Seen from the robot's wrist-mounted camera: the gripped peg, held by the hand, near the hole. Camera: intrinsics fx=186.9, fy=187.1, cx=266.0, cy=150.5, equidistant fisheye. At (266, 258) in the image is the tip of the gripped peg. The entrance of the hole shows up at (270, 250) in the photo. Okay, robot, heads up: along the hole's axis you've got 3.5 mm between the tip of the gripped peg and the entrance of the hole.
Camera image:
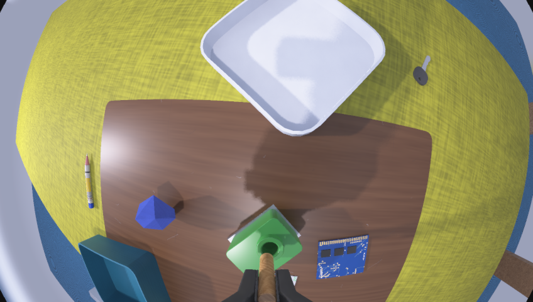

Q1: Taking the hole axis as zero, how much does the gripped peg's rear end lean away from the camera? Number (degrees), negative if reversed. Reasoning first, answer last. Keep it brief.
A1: Tip at (266, 258)
30 mm back along its center line: (266, 280)
If it were straight, that would be at (267, 280)
The difference has a component of 0.5 px away from the camera
At about 1.24 px/mm, that's 0.5 / 1.24 = 0.4 mm
Its rear end leans asin(0.4 / 30) = 1° that way, so its tip points towards the camera
Answer: 1
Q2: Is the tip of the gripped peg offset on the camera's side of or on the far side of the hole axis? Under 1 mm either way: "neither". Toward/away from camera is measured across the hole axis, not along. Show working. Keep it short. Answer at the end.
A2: Tip at (266, 258), hole at (270, 250)
Gap along the axis ≈ 3.5 mm
Pushed straight in, it lands at (266, 256)
Its miss has a component of 6.1 px away from the camera
Scale that way ≈ 1.11 px/mm
Offset = 6.1 / 1.11 = 5.5 mm
Answer: far side
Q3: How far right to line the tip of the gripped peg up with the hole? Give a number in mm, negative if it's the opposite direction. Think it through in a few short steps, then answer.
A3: Tip at (266, 258), hole at (270, 250)
Gap along the axis ≈ 3.5 mm
Pushed straight in, it lands at (266, 256)
Its miss has a component of 3.7 px left
Scale that way ≈ 1.3 px/mm
Offset = 3.7 / 1.3 = 2.8 mm
Answer: 2.8
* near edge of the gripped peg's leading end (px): (266, 253)
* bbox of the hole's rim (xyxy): [261, 242, 278, 257]
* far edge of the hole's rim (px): (270, 257)
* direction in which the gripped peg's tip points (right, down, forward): [0.00, 0.06, 1.00]
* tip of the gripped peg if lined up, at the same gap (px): (270, 251)
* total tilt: 1°
